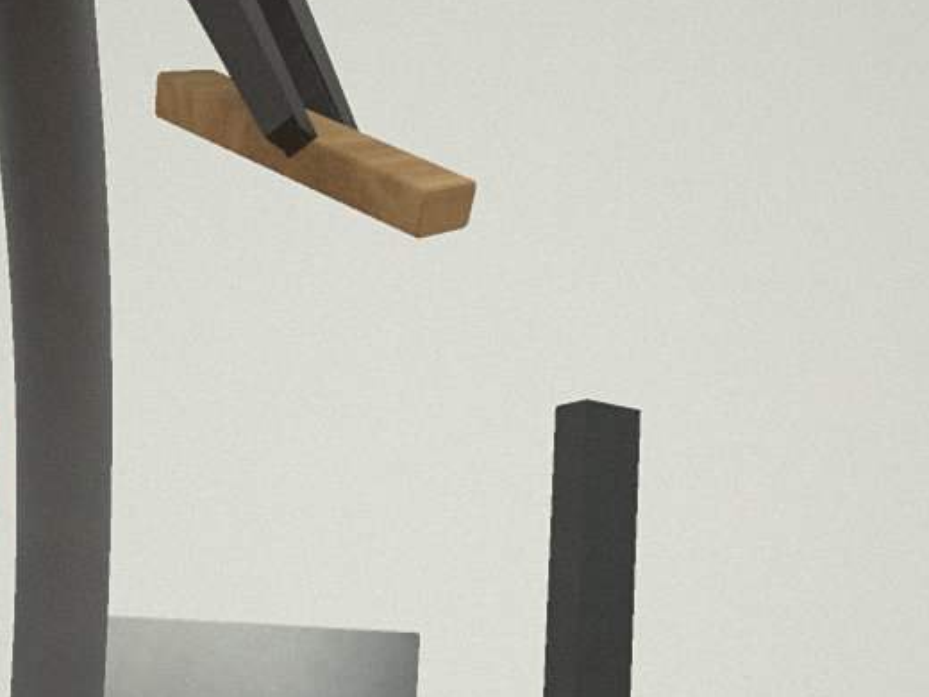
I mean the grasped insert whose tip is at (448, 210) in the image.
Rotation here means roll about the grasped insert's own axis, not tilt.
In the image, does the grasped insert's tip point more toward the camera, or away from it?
Toward
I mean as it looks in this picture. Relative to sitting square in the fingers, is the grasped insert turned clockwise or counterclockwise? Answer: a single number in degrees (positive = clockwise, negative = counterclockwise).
-29
